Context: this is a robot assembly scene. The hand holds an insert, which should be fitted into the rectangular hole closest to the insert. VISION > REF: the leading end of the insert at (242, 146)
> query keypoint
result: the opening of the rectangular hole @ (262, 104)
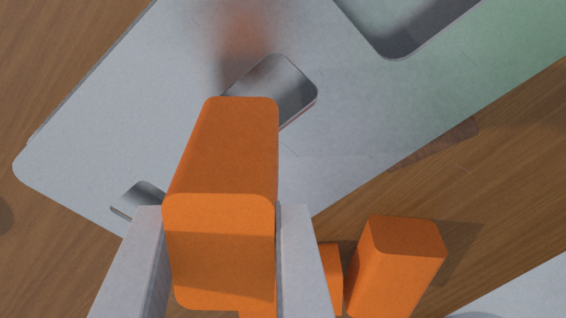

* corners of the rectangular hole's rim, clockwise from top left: (202, 112), (275, 48), (323, 95), (251, 151)
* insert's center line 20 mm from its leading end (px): (234, 188)
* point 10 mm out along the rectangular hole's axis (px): (262, 123)
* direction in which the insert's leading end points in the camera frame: [0.01, -0.51, 0.86]
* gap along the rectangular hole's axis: 14.4 mm
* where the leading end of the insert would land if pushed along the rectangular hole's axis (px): (244, 116)
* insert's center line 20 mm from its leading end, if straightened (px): (238, 198)

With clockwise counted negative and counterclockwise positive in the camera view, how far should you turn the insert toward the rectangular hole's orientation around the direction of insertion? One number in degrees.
-47°

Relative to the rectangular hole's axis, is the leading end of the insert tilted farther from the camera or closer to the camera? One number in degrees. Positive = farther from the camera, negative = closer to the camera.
+9

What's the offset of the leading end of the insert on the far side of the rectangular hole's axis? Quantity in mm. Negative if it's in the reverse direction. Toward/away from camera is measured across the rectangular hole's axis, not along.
+4.5

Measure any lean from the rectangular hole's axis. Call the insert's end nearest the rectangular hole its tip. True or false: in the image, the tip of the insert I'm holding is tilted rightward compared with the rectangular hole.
True
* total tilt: 9 deg
